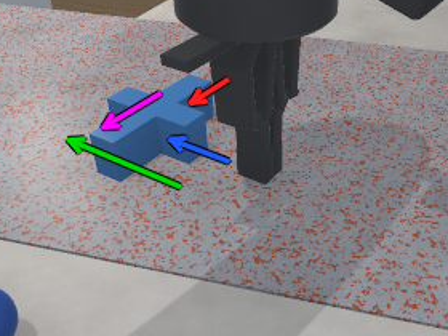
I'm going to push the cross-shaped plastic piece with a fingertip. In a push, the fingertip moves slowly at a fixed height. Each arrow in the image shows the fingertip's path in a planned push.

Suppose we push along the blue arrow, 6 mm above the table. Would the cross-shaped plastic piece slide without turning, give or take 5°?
Yes
